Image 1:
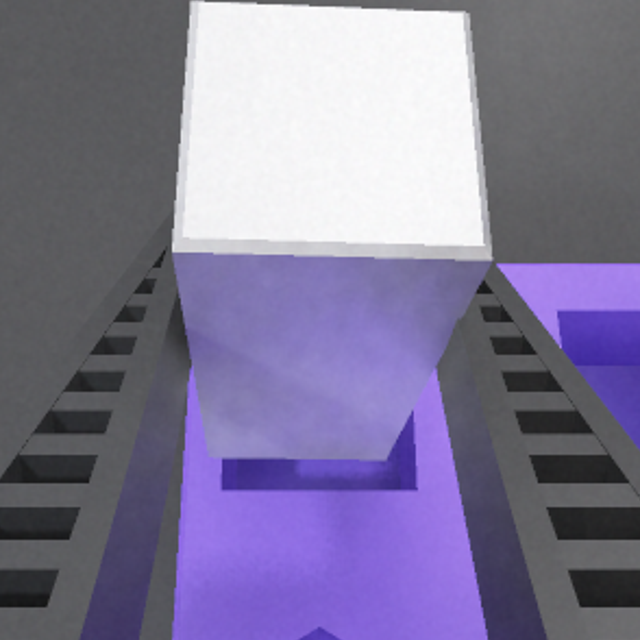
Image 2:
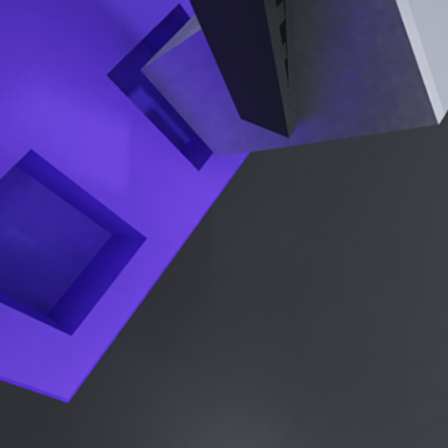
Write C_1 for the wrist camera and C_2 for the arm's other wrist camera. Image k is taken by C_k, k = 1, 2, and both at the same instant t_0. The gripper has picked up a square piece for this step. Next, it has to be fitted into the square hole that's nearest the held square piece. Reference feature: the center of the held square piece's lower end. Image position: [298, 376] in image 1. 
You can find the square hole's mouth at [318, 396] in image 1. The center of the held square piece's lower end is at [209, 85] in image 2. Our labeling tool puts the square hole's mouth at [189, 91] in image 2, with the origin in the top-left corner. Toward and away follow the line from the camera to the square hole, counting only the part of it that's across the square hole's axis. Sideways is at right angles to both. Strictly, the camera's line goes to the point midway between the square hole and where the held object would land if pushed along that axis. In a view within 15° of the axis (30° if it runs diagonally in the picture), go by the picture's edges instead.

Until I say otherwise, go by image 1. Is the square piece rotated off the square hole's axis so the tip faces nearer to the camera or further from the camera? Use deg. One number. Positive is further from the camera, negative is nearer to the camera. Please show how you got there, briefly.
If it were straight, the square piece would be seen about 19° from end-on
It's seen about 19° from end-on
Its back end leans 19 - 19 = 0°
Answer: 0
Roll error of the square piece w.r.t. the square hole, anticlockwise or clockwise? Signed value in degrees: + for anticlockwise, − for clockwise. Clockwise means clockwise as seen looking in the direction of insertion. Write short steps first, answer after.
Across its tip, its midline runs from [218, 374] to [376, 378]
Matched to the square hole, that would run from [218, 374] to [376, 378]
So it's rolled about 0°
Answer: 0
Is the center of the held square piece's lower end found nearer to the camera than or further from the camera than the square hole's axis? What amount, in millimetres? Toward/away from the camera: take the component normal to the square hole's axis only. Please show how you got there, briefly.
Image 1: tip at [298, 376], square hole at [318, 396]
Image 2: tip at [209, 85], square hole at [189, 91]
Let g be the gap along the axis, d the offset away from image 1's camera, and s the offset to the right in image 1
s ≈ -3.9 mm
In image 1 it looks 3.7 mm out along the axis: 0.31 g + 0.95 d + 0.03 s = 3.7
In image 2 it looks 6.9 mm out along the axis: 0.55 g + 0.25 d - 0.8 s = 6.9
Solving: g = 5.9 mm, d = 2.1 mm
Answer: 2.1 mm further
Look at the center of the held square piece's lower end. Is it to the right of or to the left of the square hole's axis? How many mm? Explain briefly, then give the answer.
Tip at [298, 376], square hole at [318, 396]
Gap along the axis ≈ 5.8 mm
Pushed straight in, it lands at [298, 386]
Its miss has a component of 20.3 px to the left
Scale that way ≈ 5.15 px/mm
Offset = 20.3 / 5.15 = 3.9 mm
Answer: 3.9 mm left
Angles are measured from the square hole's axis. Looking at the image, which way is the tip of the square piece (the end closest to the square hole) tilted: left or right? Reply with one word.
left
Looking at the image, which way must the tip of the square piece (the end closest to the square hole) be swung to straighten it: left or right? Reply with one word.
right
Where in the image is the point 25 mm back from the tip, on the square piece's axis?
[304, 326]
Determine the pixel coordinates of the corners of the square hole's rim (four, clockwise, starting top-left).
[228, 310], [408, 310], [417, 491], [220, 491]
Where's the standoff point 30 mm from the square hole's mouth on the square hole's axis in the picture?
[319, 339]
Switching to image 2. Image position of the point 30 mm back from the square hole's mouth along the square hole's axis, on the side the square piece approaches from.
[242, 66]
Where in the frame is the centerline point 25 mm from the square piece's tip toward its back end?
[253, 66]
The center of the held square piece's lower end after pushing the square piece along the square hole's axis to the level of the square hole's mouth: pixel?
[200, 89]
